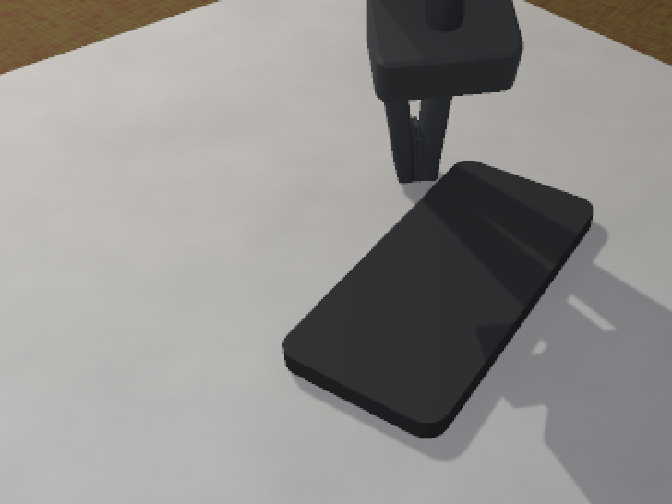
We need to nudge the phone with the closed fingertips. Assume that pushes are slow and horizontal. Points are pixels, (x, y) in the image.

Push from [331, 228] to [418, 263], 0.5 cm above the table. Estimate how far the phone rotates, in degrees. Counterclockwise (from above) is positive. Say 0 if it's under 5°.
0
